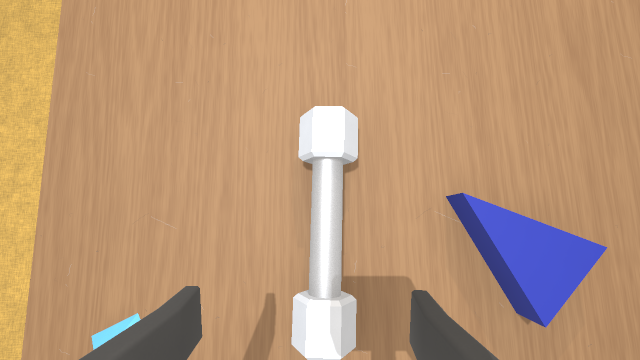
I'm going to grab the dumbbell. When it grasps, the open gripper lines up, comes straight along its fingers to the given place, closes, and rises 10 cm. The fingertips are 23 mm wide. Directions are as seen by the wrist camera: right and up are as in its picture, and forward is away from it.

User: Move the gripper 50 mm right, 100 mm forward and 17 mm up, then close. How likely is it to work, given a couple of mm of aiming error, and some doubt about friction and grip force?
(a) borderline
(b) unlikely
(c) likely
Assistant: b
